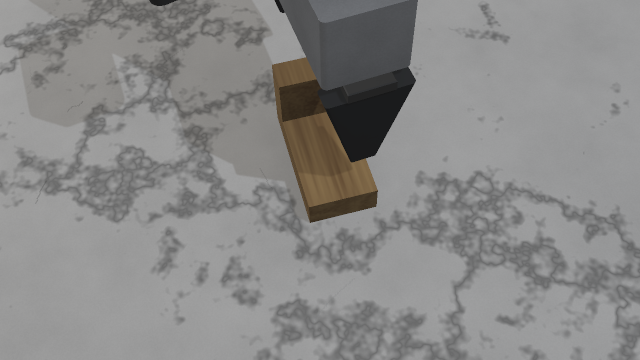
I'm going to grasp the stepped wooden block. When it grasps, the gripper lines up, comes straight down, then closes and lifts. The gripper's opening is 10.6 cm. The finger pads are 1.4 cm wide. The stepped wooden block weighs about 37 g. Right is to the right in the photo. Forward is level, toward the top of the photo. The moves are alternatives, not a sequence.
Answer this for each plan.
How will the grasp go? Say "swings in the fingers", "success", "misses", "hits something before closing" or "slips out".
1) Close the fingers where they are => success
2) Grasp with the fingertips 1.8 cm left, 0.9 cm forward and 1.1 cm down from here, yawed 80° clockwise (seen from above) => slips out
